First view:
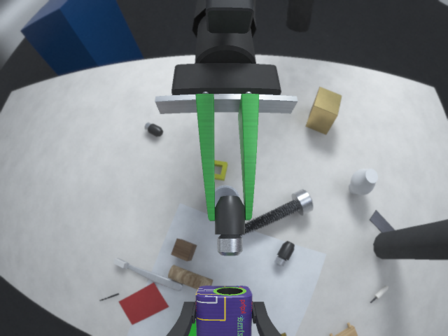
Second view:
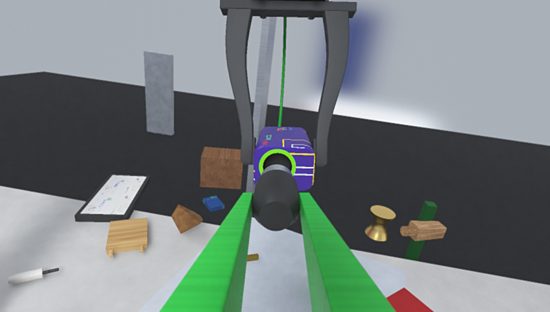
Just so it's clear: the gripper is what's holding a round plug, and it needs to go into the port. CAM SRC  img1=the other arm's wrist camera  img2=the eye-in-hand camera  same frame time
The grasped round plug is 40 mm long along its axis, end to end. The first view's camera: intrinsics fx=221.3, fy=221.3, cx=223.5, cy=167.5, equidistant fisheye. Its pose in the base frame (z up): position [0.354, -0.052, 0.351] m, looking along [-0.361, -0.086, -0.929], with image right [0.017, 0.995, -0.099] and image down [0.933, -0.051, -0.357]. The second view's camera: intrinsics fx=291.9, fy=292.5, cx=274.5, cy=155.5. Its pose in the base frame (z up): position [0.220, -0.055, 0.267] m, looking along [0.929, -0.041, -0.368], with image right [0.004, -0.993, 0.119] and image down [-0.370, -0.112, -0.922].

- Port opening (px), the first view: [229, 291]
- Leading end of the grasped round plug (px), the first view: [230, 255]
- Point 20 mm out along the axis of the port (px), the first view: [229, 263]
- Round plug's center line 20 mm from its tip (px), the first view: [229, 225]
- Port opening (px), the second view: [277, 166]
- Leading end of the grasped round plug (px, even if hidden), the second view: [276, 178]
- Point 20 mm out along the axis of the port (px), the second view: [277, 178]
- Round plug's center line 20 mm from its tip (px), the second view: [276, 194]
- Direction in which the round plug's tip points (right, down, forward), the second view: [0.02, -0.31, 0.95]
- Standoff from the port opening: 26.3 mm
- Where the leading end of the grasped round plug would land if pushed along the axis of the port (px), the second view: [277, 162]
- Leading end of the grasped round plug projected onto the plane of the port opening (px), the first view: [230, 292]
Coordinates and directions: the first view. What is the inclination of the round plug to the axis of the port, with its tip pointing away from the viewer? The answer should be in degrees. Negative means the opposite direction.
-1.1
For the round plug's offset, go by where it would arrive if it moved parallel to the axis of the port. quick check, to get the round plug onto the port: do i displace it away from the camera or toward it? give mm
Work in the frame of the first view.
away from the camera, 2.7 mm
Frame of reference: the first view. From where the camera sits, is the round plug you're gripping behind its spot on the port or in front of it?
In front
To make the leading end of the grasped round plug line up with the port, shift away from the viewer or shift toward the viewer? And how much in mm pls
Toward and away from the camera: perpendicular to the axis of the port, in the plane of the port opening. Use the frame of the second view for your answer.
2.7 mm away
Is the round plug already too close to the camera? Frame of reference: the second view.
Yes
